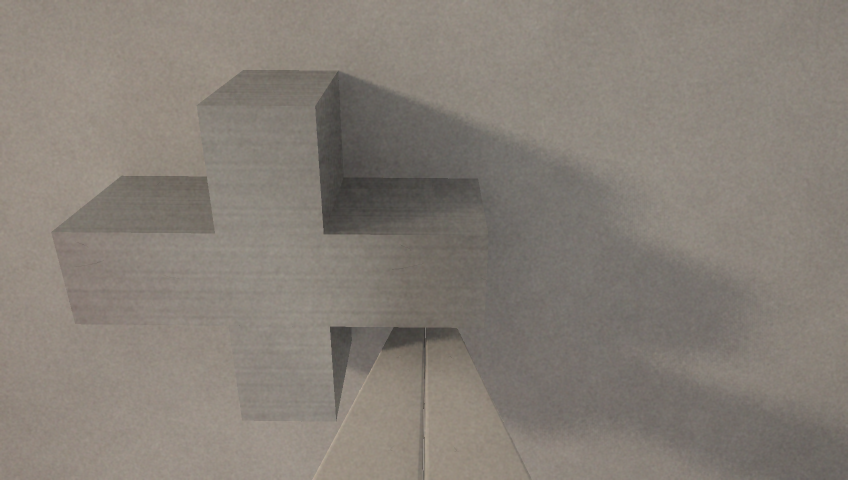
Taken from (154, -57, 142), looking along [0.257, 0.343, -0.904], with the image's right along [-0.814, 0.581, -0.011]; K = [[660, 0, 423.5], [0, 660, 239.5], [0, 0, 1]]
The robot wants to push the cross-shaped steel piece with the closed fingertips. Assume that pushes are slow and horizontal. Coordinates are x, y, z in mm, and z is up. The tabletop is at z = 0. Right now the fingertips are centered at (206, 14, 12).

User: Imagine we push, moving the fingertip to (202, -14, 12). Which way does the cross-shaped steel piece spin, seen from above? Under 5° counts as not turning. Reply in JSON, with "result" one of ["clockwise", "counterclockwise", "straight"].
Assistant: {"result": "counterclockwise"}

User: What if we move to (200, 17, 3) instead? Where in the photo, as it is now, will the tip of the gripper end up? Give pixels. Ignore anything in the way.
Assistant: (451, 319)

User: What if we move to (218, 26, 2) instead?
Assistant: (416, 376)
